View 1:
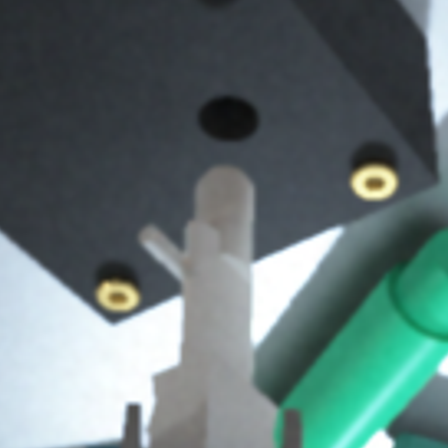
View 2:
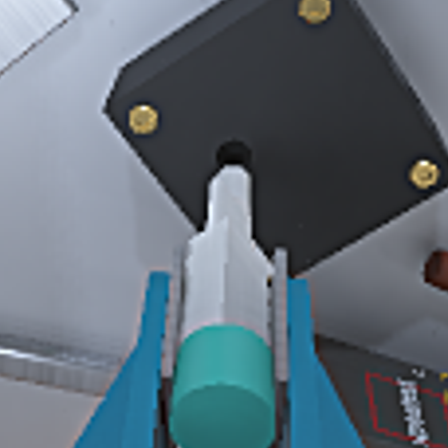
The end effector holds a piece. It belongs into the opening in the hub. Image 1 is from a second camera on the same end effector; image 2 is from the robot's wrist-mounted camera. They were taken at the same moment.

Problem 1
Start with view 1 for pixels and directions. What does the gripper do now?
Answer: It's lined up and straight, so push it straight in.
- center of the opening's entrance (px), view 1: [228, 119]
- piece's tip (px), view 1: [225, 182]
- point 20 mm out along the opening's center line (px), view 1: [221, 255]
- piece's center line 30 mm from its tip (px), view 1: [214, 413]
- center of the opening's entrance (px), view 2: [234, 157]
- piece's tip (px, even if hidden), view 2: [233, 179]
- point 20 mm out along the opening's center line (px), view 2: [231, 205]
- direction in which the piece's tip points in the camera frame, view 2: [-0.06, -0.44, 0.90]
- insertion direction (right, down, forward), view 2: [-0.06, -0.44, 0.90]
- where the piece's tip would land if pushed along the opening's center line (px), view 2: [234, 157]
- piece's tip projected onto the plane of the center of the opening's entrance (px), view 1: [228, 119]
